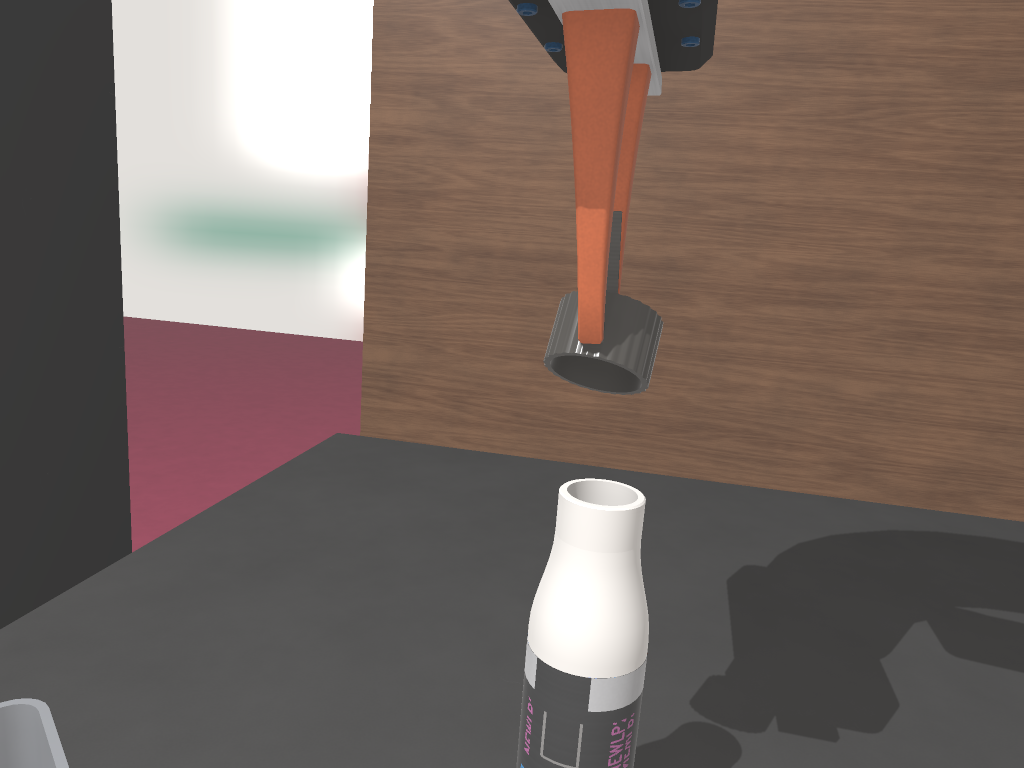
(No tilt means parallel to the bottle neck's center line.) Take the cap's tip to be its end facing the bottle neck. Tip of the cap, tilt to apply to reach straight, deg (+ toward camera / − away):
-29°
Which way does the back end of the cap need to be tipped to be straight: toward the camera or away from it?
The back end needs to be tipped toward the camera.
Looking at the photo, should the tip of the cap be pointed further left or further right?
It should be pointed further right.
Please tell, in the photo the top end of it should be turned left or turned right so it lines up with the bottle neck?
left
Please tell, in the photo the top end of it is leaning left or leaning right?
right
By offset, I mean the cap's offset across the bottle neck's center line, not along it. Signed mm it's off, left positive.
5 mm
